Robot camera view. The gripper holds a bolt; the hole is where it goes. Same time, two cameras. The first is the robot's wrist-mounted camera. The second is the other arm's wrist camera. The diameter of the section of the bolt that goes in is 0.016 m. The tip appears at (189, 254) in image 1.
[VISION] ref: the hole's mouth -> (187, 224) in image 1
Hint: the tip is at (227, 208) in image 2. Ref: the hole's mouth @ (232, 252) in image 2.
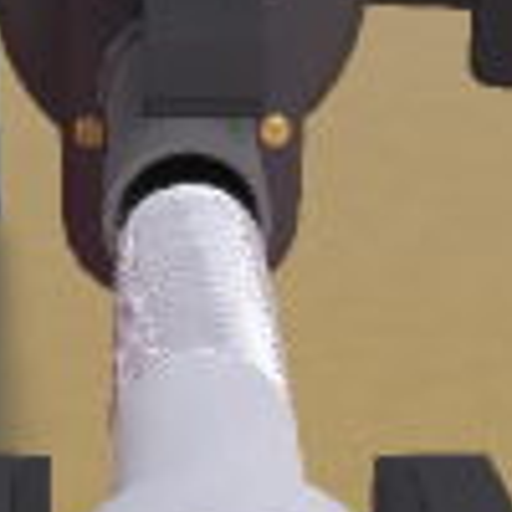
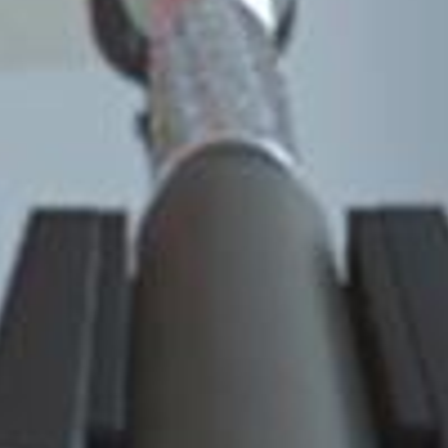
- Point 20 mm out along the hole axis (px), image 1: (191, 283)
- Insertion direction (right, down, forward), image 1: [0.02, -0.49, 0.87]
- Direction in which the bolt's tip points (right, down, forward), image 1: [0.02, -0.50, 0.87]
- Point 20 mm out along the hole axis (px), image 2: (225, 170)
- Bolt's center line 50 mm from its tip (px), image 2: (213, 47)
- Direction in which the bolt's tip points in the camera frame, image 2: [0.01, 0.47, -0.88]
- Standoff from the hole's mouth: 10 mm
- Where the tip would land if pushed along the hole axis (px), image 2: (231, 252)
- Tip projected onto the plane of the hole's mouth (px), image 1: (187, 225)
